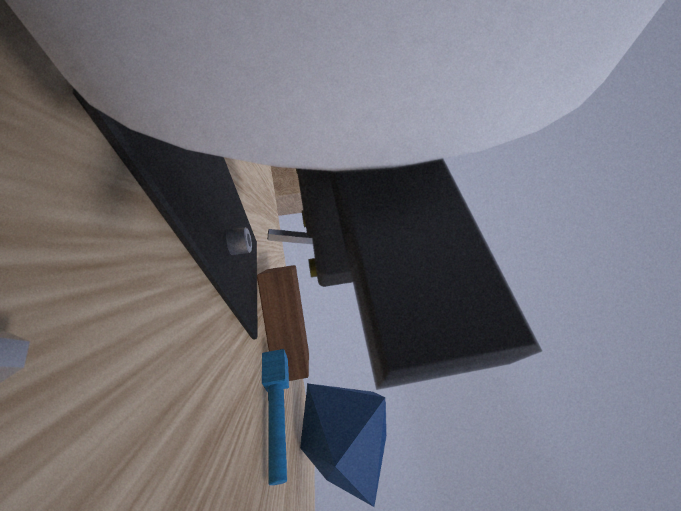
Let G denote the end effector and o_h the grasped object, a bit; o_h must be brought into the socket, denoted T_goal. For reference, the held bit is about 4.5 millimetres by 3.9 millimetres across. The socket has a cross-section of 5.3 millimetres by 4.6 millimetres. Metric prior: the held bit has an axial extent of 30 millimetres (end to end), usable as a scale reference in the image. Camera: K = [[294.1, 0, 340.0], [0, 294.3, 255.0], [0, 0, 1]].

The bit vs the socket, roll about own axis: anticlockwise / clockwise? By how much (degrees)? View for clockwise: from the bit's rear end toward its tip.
Unclear from this view: probably between 8 degrees clockwise and 28 degrees anticlockwise. I'd look again from closer, or from another side.
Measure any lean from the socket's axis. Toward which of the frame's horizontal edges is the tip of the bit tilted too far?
Toward the top edge
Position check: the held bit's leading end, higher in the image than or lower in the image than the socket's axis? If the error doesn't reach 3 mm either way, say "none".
none
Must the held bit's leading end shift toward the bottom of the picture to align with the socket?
yes
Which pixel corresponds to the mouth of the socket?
[248, 239]
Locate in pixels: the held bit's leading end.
[267, 234]
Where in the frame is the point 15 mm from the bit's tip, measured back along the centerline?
[310, 238]
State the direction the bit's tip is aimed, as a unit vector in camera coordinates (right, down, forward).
[-0.98, -0.09, -0.19]
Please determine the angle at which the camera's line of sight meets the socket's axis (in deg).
79 degrees
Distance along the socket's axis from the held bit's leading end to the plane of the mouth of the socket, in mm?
6.9 mm
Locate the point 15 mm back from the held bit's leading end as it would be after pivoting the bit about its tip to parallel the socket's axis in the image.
[310, 228]
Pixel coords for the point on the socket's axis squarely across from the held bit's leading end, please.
[268, 237]
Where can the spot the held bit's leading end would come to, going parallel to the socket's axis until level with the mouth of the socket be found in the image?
[247, 237]
